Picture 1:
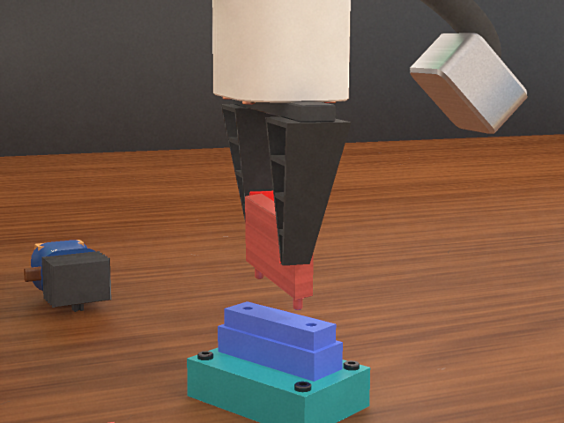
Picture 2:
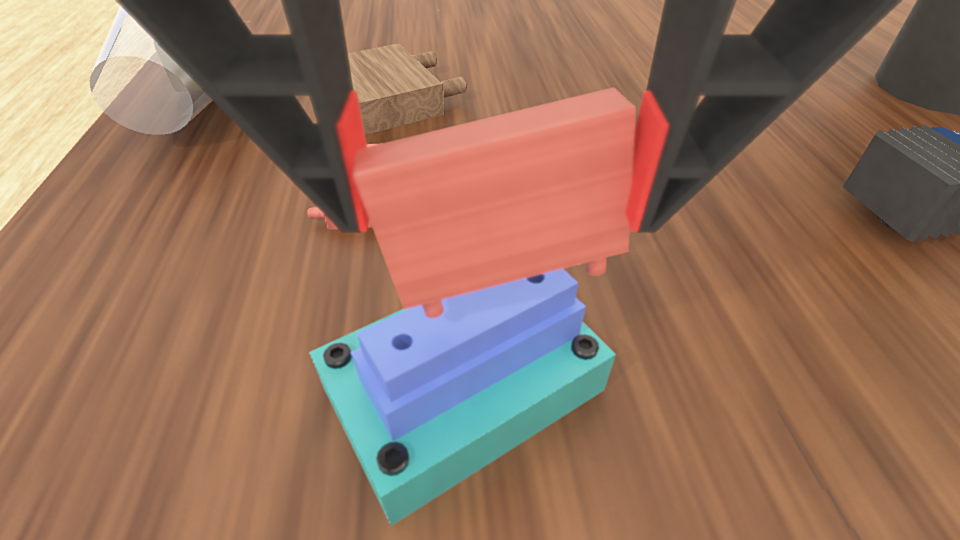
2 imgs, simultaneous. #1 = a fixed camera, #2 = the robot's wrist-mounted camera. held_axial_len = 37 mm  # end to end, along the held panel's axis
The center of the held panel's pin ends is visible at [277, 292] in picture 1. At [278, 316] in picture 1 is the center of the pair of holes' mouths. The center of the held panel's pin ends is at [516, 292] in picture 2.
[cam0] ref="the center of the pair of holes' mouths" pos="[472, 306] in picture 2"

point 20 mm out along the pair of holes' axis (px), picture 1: [278, 268]
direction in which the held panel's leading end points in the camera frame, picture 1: [0.00, 0.94, 0.34]
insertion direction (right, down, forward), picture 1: [0.00, 0.98, 0.18]
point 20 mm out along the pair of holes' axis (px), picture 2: [471, 239]
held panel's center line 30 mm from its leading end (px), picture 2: [496, 166]
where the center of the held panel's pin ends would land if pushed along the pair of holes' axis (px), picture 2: [514, 314]
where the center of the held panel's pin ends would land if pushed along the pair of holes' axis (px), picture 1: [277, 309]

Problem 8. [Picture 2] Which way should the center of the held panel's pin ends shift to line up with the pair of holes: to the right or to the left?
left

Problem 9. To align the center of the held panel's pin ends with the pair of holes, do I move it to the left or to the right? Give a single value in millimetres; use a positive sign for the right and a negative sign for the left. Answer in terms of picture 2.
-9.2

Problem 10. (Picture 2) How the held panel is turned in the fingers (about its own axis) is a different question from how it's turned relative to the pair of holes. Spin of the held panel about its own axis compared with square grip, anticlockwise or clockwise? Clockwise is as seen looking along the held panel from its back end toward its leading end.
anticlockwise

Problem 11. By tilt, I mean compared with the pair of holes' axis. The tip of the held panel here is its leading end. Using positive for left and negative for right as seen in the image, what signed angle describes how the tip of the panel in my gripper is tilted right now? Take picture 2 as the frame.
-9°

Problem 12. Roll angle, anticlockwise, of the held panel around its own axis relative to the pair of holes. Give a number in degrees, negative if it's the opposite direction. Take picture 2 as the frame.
-21

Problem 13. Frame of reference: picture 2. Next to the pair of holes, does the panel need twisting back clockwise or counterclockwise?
counterclockwise

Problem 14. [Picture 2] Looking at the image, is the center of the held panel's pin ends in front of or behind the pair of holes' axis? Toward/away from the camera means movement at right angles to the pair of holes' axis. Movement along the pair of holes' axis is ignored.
in front

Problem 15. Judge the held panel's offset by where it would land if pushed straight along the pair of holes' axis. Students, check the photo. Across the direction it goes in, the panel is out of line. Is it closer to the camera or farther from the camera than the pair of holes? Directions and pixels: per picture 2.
Closer

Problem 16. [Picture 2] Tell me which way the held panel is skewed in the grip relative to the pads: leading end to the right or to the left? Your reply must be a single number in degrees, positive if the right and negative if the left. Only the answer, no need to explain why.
9

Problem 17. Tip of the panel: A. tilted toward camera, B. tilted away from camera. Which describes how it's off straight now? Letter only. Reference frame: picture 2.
A
